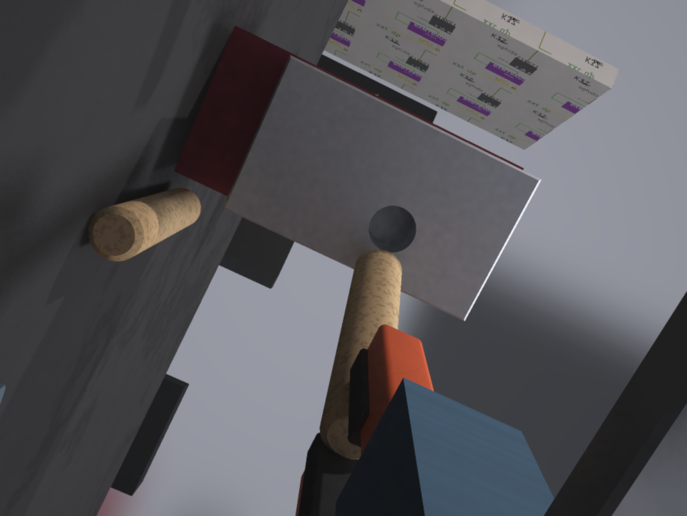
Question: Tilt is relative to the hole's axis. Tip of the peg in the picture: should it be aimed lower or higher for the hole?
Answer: lower
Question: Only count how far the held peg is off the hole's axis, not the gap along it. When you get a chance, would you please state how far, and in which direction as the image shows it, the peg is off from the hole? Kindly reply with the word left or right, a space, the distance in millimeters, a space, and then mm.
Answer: left 5 mm
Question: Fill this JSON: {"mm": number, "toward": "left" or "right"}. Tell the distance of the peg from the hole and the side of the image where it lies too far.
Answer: {"mm": 5, "toward": "left"}
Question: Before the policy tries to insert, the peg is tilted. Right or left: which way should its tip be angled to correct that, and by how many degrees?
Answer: Left, 6 degrees
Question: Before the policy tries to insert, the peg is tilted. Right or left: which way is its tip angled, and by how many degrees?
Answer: Right, 6 degrees
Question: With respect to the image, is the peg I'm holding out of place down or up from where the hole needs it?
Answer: down
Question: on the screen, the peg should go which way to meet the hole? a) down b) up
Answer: b
